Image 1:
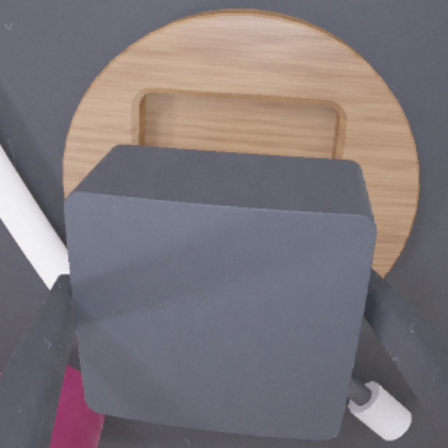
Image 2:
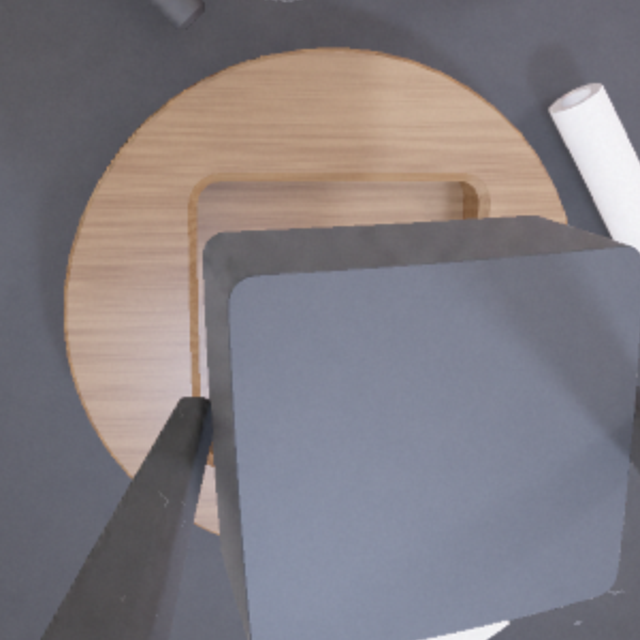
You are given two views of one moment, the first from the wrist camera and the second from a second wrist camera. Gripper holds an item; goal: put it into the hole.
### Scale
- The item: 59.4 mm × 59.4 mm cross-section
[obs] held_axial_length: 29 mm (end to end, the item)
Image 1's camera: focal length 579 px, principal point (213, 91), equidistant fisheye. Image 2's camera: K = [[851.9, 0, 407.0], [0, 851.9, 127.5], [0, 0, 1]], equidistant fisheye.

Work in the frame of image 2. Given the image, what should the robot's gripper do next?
Swing the item's back end 2° left, pivoting on its leading end. Shift the item 2.2 mm right. Then guide it straight in.
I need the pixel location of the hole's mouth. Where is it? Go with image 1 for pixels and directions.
(233, 194)
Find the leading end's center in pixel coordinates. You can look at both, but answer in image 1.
(229, 264)
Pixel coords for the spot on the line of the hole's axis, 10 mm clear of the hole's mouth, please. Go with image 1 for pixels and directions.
(230, 208)
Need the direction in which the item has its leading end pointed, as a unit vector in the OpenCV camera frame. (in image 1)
[0.15, -0.24, 0.96]
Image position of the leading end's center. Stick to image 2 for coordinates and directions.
(387, 396)
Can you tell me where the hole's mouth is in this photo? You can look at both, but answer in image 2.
(343, 324)
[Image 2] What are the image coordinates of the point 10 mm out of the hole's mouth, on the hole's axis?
(354, 338)
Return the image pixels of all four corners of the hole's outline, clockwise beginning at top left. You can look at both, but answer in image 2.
(197, 182), (482, 181), (470, 441), (204, 462)
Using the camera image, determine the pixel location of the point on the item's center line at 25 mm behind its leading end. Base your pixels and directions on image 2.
(442, 457)
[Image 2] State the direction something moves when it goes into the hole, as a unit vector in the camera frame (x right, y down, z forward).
[-0.29, -0.06, 0.95]
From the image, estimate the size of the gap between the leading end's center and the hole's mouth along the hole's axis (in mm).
42.5 mm
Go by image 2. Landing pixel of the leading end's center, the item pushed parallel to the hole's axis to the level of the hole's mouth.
(333, 326)
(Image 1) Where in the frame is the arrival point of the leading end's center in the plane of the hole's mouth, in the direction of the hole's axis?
(240, 194)
